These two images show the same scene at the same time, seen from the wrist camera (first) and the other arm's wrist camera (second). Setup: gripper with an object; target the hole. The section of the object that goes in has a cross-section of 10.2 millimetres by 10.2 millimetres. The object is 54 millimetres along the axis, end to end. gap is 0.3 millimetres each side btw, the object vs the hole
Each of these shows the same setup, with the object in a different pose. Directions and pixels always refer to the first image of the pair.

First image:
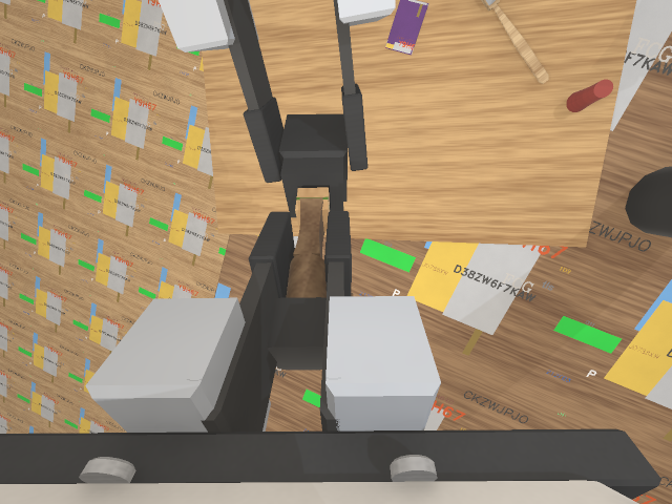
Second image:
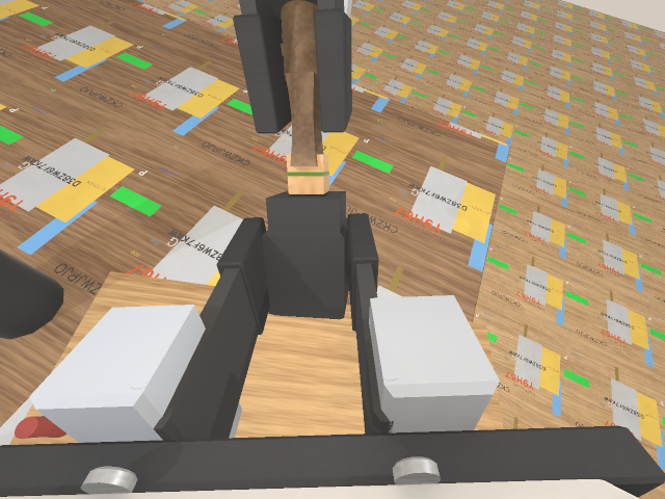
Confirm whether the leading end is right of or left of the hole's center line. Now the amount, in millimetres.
0.0 mm
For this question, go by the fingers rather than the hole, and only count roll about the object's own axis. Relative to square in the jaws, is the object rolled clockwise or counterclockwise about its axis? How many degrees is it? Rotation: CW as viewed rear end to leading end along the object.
0 deg
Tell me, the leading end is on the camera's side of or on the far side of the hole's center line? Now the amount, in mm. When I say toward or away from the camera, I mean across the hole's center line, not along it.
0.0 mm

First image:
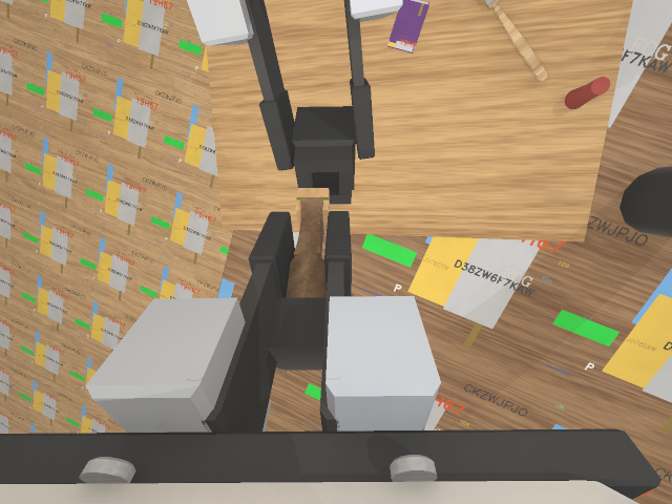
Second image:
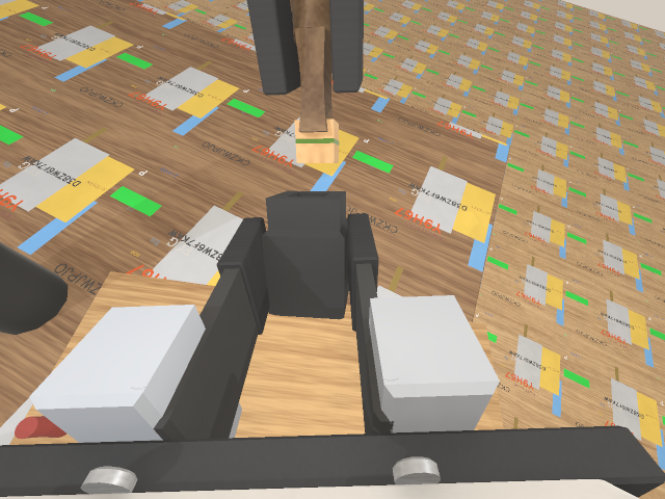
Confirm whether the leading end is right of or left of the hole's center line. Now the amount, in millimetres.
Left, 3.3 mm
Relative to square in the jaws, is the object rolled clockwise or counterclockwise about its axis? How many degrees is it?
Clockwise, 1 deg
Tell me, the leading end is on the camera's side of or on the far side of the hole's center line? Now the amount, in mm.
Camera's side, 0.8 mm

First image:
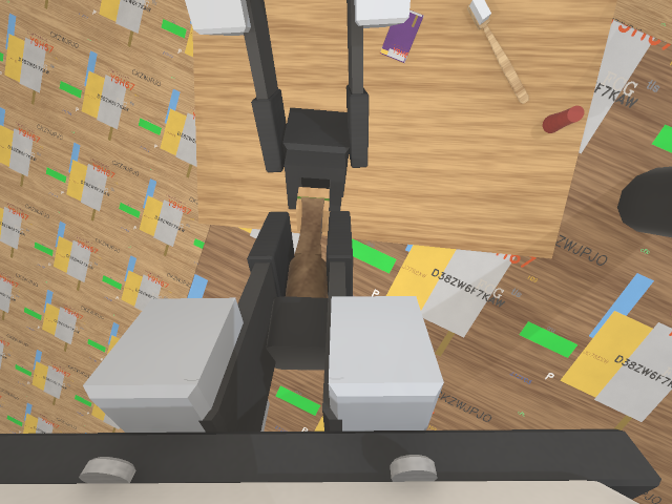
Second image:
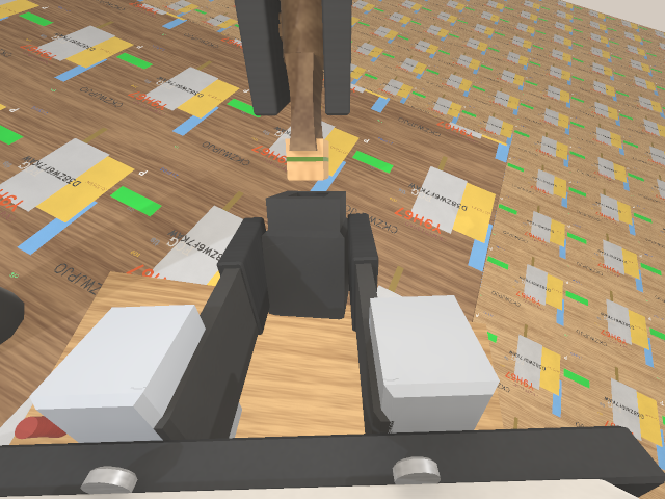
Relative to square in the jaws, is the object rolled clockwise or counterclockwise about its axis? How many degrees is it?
Clockwise, 6 deg
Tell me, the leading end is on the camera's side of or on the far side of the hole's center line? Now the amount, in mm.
Camera's side, 0.1 mm

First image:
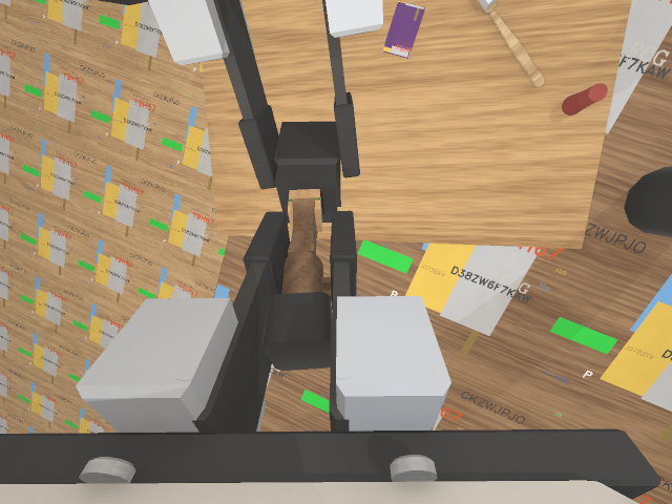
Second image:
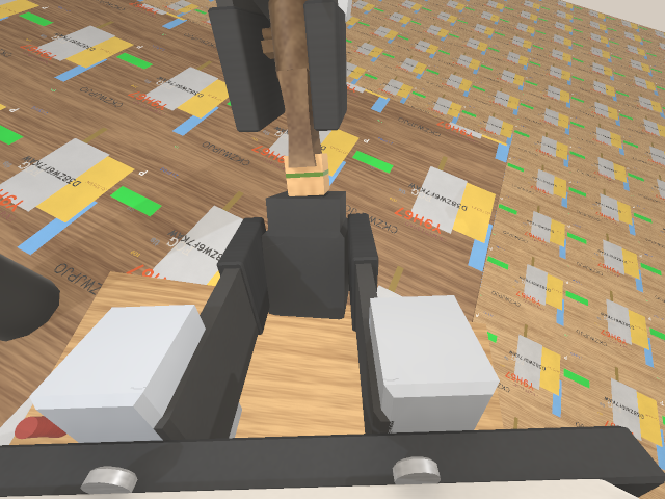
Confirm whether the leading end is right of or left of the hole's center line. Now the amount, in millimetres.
Left, 0.9 mm
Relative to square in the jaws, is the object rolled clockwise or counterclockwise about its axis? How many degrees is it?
0 deg
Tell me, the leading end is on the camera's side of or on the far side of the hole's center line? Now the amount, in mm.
Camera's side, 1.9 mm

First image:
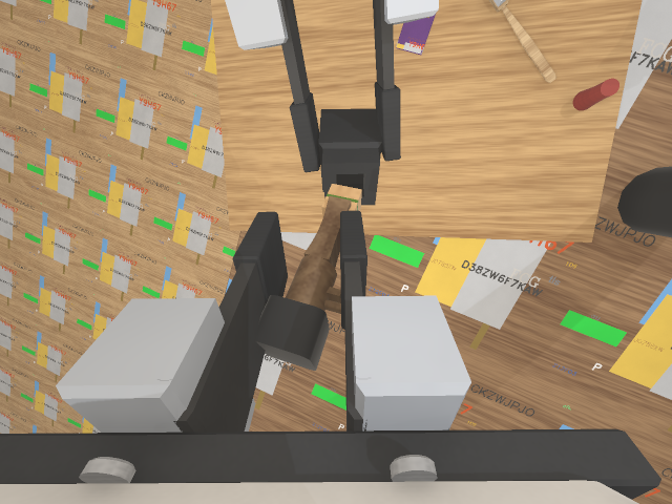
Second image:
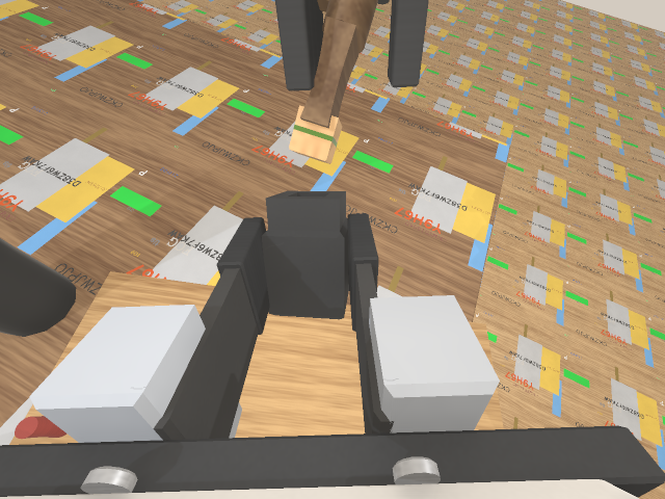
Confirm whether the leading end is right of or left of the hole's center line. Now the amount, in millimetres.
Left, 1.4 mm
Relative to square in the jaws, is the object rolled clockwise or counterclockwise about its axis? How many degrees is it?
Counterclockwise, 1 deg
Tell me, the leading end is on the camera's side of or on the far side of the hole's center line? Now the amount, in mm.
Camera's side, 4.1 mm

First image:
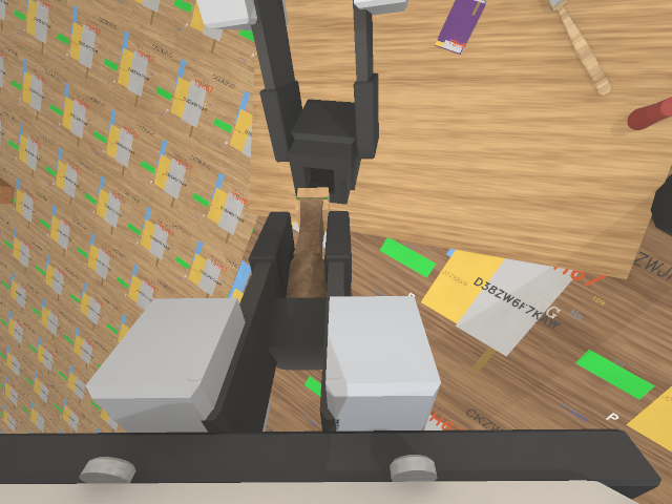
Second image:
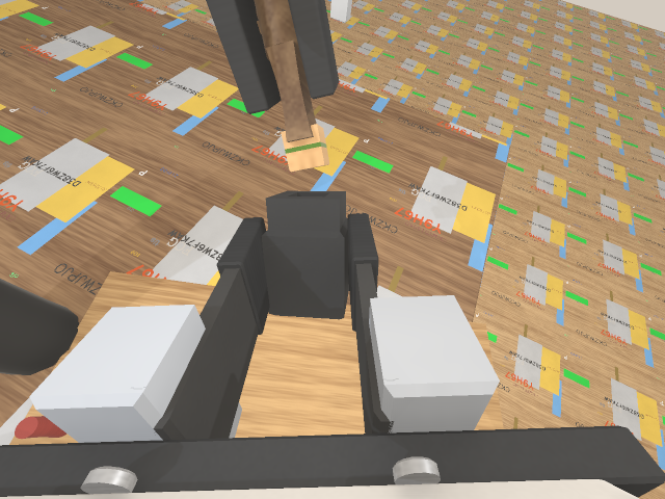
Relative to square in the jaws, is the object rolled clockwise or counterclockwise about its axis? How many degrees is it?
0 deg
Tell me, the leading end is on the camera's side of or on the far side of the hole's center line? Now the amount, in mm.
Far side, 1.6 mm
